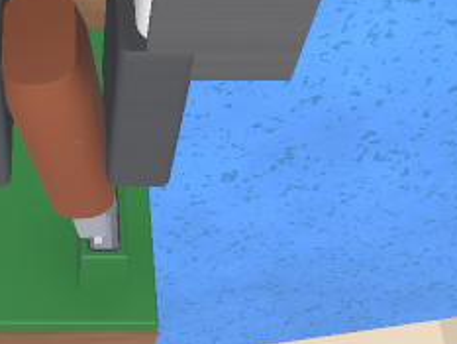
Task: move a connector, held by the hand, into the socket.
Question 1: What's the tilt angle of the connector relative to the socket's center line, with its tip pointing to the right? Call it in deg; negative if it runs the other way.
10
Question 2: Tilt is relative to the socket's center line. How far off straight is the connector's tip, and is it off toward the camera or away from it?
6°, away from the camera
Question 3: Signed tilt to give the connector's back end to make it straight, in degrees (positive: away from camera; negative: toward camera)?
+6°
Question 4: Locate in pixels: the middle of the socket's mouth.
[103, 215]
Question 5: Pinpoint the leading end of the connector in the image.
[92, 203]
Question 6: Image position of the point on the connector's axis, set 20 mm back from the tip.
[74, 149]
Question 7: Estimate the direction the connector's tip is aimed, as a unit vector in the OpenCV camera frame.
[0.16, 0.44, 0.88]
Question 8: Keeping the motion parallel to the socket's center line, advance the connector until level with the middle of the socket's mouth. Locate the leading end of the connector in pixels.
[91, 212]
